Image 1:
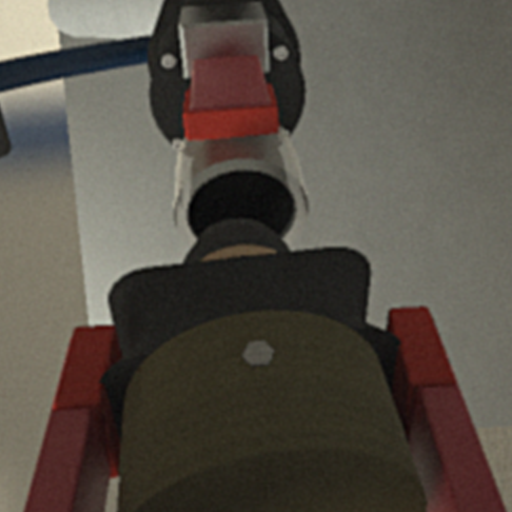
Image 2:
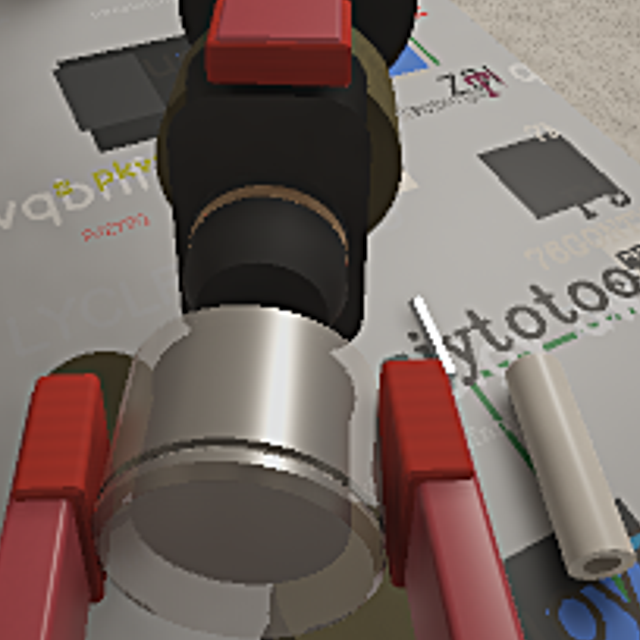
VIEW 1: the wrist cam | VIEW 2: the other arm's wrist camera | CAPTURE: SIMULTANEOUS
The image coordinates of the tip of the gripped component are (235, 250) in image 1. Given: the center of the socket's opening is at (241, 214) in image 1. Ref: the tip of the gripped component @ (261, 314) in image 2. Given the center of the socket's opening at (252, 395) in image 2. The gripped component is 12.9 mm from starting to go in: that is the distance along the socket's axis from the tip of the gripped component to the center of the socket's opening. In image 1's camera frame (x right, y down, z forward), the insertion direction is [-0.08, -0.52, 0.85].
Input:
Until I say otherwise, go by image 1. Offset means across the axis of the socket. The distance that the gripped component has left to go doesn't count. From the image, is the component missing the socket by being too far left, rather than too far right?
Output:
Yes

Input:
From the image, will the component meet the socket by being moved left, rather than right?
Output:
No

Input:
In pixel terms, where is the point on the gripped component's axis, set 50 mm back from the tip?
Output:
(264, 460)

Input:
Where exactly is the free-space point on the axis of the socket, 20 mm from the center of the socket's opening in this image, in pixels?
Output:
(247, 270)

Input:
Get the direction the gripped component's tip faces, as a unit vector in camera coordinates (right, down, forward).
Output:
[-0.13, -0.51, 0.85]

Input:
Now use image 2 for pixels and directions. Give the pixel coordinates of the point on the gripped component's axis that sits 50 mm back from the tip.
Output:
(280, 136)

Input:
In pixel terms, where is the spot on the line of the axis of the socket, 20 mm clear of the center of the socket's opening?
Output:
(263, 291)

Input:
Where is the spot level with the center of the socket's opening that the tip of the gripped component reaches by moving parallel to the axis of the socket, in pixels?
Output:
(254, 384)

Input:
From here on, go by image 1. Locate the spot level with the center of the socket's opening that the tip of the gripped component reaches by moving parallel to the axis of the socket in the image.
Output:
(232, 215)
